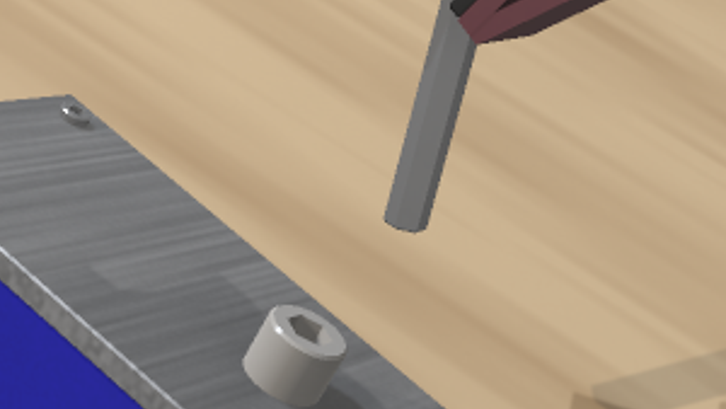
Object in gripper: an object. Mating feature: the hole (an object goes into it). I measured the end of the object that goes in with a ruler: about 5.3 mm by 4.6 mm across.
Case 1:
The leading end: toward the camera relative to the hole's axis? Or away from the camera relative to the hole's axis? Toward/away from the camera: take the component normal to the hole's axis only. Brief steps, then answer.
Leading end at (404, 226), hole at (310, 330)
Gap along the axis ≈ 12.9 mm
Pushed straight in, it lands at (353, 312)
Its miss has a component of 37.0 px away from the camera
Scale that way ≈ 3.52 px/mm
Offset = 37.0 / 3.52 = 10.5 mm
Answer: away
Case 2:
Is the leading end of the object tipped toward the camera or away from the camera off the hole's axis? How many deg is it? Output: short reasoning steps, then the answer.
If it were straight, the object would be seen about 69° from end-on
It's seen about 76° from end-on
Its tail end leans 76 - 69 = 7° away from the camera, so its leading end points toward the camera
Answer: toward, 7°
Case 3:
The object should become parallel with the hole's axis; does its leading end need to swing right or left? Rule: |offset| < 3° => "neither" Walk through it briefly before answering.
Leading end at (404, 226)
20 mm back along its center line: (449, 59)
If it were straight, that would be at (490, 81)
The difference has a component of 46.8 px left
At about 8.78 px/mm, that's 46.8 / 8.78 = 5.3 mm
Its tail end leans asin(5.3 / 20) = 15° that way, so its leading end points right
Answer: left
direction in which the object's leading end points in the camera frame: [-0.21, 0.87, 0.45]
